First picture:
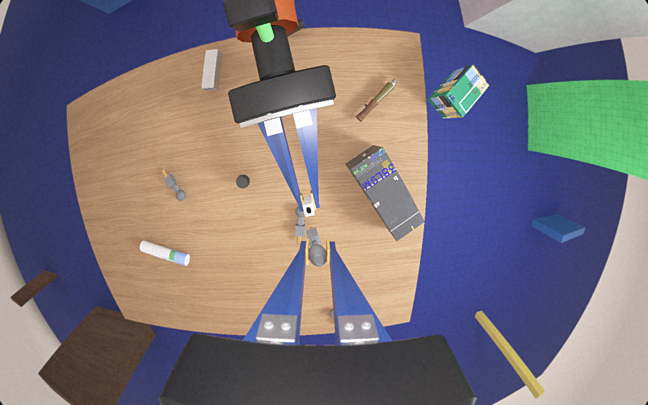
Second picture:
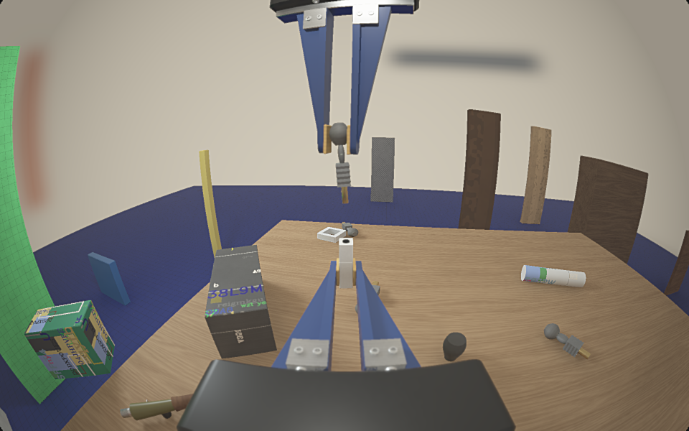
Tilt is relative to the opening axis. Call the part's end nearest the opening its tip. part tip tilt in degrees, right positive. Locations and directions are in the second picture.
4
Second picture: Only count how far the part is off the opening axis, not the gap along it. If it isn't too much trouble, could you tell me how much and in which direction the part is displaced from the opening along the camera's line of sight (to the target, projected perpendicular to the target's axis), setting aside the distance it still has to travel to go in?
12 mm away from the camera
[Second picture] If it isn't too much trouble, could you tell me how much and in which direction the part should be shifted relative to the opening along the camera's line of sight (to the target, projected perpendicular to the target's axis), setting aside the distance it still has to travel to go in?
12 mm toward the camera
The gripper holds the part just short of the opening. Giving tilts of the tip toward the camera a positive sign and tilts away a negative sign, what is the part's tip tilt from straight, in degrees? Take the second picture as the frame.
+2°
